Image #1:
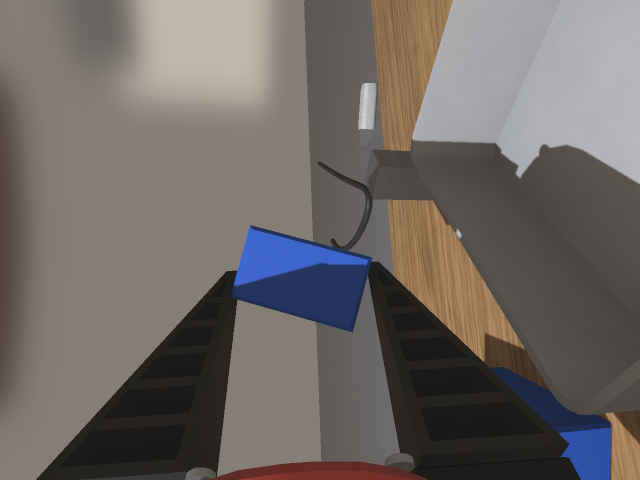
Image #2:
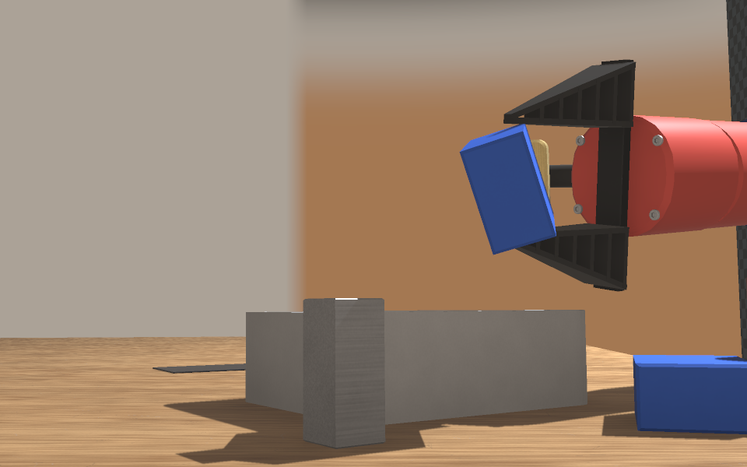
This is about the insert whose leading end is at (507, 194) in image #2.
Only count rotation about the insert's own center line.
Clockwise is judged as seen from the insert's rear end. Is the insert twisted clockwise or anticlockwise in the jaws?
clockwise

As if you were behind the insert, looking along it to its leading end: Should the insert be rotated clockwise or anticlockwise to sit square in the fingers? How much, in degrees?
19° anticlockwise

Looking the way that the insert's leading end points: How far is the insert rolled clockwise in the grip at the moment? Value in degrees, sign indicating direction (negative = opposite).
19
